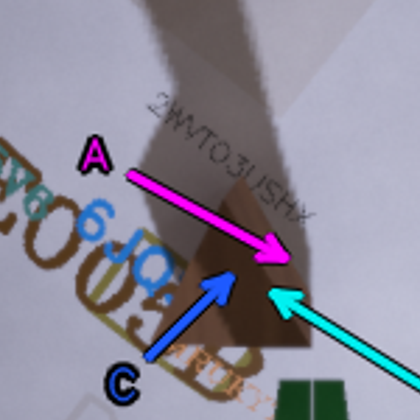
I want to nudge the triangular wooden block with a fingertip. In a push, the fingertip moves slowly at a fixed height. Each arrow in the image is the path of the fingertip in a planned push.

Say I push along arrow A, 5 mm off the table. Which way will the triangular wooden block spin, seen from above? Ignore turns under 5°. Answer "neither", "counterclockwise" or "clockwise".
clockwise
